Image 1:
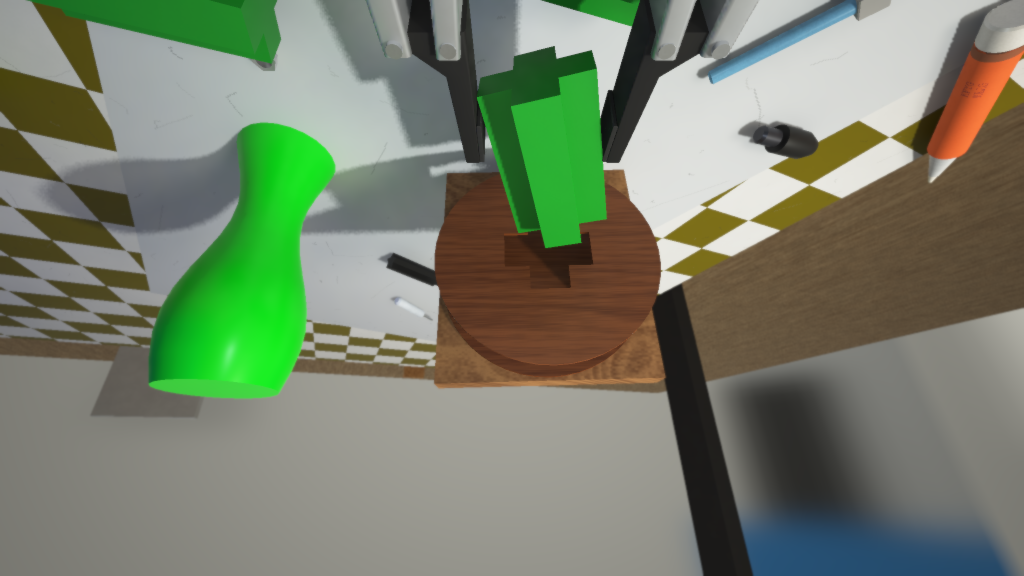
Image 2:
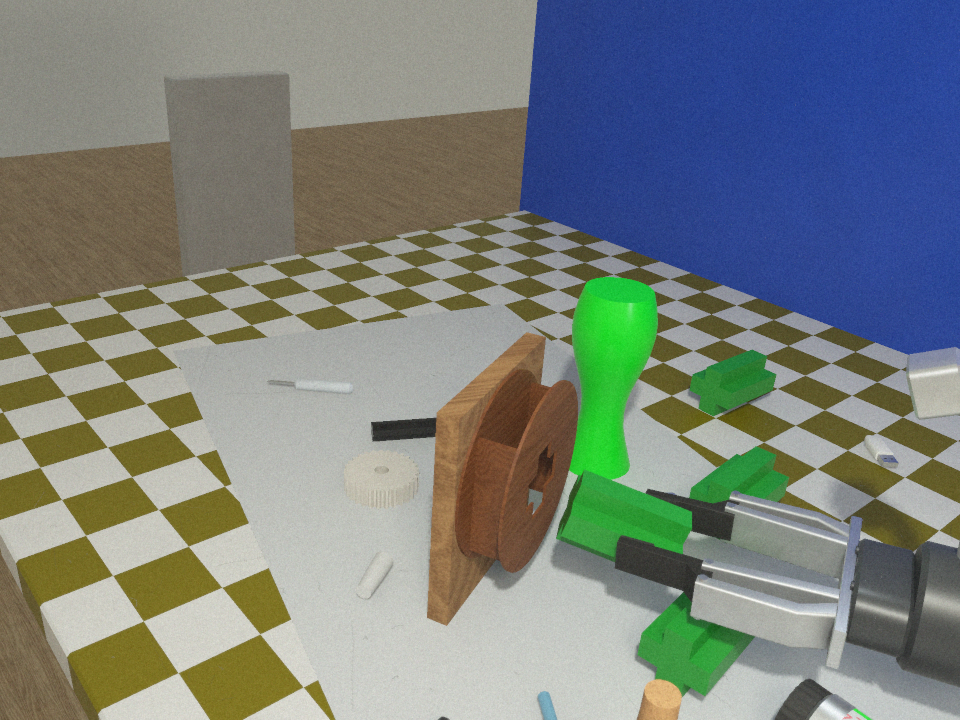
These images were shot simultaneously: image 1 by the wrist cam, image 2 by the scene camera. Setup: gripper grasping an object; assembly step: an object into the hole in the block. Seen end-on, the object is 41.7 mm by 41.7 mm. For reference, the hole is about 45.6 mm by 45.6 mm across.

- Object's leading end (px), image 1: (560, 215)
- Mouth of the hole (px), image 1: (547, 248)
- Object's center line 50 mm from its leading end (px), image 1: (542, 117)
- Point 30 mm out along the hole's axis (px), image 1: (553, 214)
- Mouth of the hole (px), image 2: (541, 480)
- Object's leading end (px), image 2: (569, 504)
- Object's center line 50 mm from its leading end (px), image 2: (650, 536)
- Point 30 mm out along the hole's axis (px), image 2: (589, 495)
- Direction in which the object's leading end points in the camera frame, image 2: [-0.93, -0.36, 0.06]
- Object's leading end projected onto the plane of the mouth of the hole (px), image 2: (537, 493)
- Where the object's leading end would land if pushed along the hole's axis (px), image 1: (556, 237)

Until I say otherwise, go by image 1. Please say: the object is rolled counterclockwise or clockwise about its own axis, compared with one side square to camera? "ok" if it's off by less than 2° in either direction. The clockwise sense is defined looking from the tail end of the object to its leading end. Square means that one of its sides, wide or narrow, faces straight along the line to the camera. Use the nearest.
Clockwise

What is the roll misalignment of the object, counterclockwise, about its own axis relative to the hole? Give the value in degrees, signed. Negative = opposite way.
-1

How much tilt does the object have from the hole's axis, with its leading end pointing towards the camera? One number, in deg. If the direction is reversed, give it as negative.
11

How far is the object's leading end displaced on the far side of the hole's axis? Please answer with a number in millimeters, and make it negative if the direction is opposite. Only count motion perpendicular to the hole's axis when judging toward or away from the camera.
7.7

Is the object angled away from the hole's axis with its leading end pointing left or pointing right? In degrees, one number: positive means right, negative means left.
16
